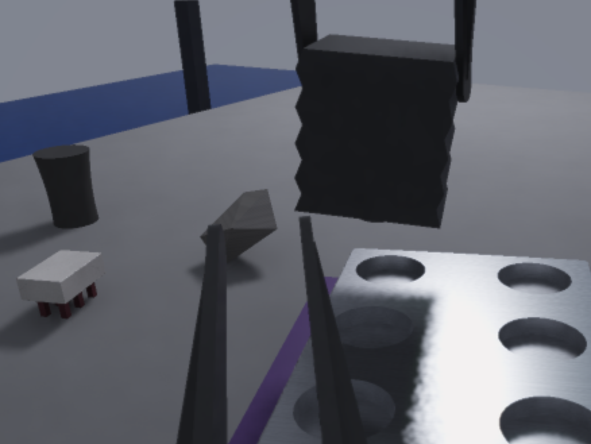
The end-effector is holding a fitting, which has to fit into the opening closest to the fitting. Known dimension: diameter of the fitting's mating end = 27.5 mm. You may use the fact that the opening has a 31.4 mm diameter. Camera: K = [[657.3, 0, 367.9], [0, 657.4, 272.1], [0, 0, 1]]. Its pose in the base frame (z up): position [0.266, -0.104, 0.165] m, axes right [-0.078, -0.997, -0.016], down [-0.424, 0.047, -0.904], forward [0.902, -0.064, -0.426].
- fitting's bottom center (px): [374, 215]
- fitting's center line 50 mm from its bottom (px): [382, 97]
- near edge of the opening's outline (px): [391, 284]
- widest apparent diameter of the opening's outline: 70 px
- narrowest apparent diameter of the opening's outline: 30 px
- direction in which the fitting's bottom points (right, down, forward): [-0.06, 0.89, 0.45]
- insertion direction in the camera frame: [0.02, 0.90, 0.43]
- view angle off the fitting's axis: 67.9°
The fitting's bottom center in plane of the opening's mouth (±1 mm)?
no
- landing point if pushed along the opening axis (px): [375, 271]
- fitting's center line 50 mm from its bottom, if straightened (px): [373, 96]
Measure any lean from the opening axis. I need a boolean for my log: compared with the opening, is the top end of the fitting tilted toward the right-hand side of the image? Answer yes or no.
yes
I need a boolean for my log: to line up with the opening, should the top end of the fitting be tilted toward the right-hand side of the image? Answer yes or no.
no
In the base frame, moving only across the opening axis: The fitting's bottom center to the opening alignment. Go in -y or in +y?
-y
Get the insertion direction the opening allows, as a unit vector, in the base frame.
[0.00, 0.00, -1.00]
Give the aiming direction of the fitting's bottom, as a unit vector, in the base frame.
[0.04, 0.07, -1.00]
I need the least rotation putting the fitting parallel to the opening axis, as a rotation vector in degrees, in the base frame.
[-4, 2, 0]
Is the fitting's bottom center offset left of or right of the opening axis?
left
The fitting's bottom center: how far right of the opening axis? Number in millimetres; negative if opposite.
-6.9
